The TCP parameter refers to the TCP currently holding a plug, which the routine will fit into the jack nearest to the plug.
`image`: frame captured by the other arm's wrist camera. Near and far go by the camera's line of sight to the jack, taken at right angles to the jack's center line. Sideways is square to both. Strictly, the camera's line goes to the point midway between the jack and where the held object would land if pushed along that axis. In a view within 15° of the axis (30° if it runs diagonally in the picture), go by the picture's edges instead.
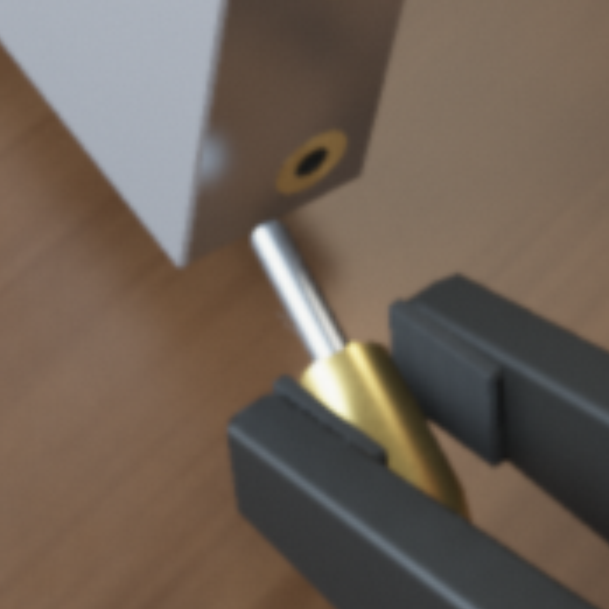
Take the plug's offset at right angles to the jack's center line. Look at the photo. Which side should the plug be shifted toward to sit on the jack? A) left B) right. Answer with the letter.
B

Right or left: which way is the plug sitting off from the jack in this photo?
left

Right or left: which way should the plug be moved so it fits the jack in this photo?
right

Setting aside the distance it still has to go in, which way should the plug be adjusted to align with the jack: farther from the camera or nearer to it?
Farther

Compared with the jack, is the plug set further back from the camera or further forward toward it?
Further forward

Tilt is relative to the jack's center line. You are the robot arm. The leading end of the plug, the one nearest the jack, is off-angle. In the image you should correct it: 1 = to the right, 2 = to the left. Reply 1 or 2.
2

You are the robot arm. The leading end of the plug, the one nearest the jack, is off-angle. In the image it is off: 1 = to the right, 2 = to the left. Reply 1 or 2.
1

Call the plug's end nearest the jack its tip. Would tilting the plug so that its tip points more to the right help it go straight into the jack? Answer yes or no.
no

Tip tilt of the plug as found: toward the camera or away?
As found, the tip is tilted 5° away from the camera.

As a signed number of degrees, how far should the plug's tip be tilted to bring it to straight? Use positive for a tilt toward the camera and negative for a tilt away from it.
+5°
